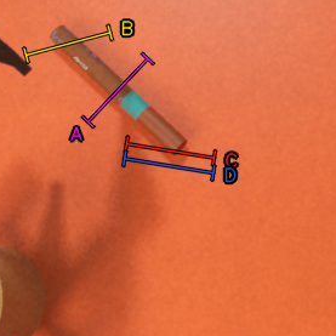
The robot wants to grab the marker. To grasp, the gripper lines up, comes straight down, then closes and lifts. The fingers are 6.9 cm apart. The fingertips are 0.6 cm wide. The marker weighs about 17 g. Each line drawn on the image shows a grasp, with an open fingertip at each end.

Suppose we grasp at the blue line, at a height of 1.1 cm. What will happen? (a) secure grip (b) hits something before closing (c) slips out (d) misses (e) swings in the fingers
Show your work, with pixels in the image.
Open fingertips: (124, 158) and (213, 172)
Way in: clear.
Between the pads: nothing. They close 0.7 cm to the side of it.
Answer: d
